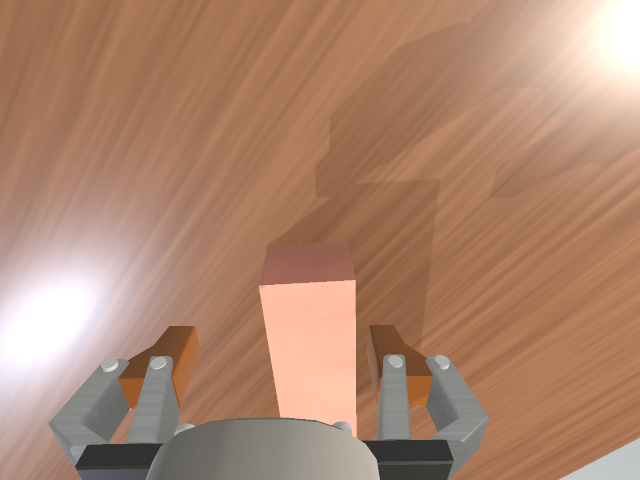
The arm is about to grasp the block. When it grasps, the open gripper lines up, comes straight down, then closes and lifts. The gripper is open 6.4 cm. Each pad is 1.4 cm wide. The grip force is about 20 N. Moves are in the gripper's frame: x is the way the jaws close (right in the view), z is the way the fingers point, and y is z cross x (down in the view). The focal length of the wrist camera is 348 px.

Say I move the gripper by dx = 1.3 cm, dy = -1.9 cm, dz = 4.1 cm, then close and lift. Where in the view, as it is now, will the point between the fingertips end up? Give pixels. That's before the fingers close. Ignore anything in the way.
(316, 244)

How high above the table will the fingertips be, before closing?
0.7 cm

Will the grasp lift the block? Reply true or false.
true
